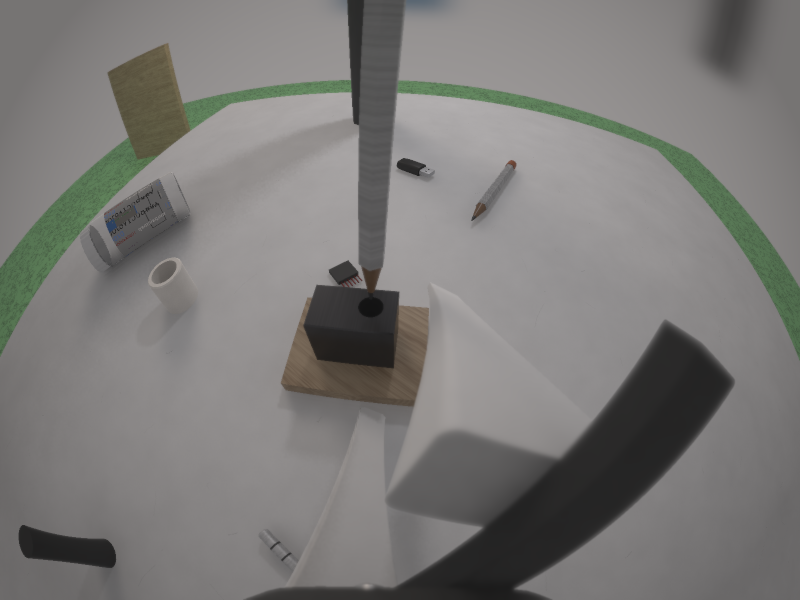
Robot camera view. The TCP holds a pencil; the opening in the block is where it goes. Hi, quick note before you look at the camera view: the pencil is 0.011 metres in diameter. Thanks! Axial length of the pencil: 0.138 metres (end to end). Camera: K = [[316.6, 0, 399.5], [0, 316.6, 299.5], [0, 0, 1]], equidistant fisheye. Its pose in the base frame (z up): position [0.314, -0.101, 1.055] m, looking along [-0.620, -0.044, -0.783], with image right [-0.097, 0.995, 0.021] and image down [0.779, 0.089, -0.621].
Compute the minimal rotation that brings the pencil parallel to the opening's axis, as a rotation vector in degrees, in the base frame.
[4, 0, 0]
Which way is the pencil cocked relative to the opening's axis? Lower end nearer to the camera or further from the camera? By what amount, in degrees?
Further, 0.7 degrees
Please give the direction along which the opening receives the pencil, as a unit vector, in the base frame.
[0.00, 0.00, -1.00]
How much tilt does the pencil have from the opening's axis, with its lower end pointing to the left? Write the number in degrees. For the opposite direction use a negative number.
+3.6
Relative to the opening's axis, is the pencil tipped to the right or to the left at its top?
Right
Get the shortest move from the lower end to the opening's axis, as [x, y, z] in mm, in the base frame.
[-0.1, -0.4, 0.0]
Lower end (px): [370, 298]
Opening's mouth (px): [370, 306]
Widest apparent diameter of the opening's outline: 26 px
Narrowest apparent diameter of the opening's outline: 20 px
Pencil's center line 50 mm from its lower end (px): [373, 207]
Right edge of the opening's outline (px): [383, 305]
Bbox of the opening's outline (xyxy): [358, 297, 383, 317]
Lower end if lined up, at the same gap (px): [370, 298]
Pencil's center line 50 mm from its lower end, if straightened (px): [364, 207]
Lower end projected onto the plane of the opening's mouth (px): [371, 307]
